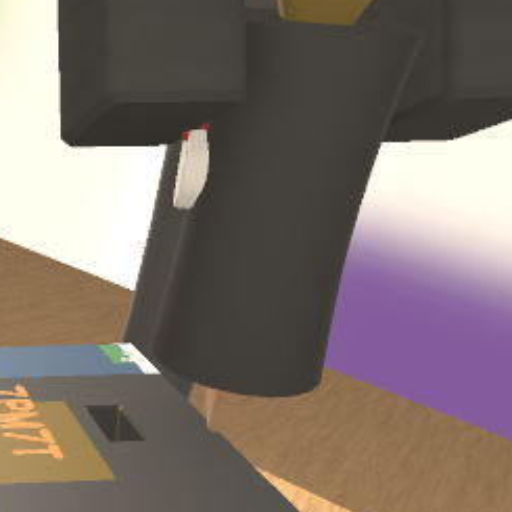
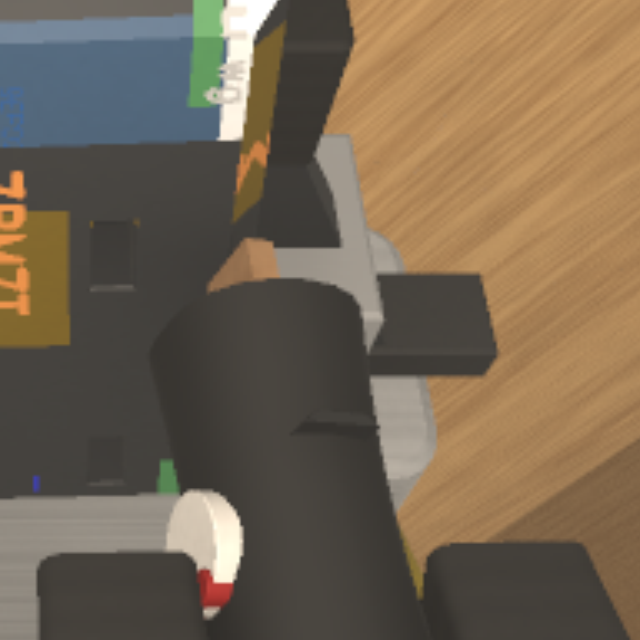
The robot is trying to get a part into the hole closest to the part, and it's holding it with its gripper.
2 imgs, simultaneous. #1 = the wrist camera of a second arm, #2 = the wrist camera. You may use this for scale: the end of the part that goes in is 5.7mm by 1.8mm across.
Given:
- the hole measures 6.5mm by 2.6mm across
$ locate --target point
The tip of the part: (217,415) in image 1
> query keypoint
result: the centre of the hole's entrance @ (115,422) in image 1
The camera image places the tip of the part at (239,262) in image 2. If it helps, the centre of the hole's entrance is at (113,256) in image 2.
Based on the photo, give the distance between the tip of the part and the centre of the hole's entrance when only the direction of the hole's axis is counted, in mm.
0.5 mm

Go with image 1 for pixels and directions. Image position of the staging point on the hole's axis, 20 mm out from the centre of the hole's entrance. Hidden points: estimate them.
(138,153)

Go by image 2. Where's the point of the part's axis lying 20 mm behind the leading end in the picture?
(297,579)

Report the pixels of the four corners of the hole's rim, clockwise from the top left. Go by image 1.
(86,406), (118,405), (145,439), (111,440)

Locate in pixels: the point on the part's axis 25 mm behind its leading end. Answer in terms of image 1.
(302,73)

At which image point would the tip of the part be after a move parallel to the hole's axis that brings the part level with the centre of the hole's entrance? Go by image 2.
(238,256)

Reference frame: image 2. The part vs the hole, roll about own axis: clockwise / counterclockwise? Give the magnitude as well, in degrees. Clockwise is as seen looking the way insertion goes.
clockwise, 19 degrees

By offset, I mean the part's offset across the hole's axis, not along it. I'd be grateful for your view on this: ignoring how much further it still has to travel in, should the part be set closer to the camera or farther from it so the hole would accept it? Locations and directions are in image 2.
closer

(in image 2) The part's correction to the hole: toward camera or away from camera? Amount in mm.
Toward camera, 1.4 mm.

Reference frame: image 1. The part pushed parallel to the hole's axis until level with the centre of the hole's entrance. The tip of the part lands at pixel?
(217,421)

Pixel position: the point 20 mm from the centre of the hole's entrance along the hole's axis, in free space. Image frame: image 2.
(136,553)

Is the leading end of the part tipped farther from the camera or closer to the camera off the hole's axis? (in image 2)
closer

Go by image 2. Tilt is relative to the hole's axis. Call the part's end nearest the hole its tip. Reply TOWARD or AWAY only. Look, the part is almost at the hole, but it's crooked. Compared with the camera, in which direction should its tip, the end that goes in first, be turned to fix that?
AWAY

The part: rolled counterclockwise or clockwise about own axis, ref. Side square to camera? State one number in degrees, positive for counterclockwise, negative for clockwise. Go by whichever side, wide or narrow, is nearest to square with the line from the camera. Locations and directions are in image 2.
-30

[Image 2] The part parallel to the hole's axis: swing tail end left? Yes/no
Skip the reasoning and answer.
yes

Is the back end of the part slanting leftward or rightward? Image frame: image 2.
It slants rightward.
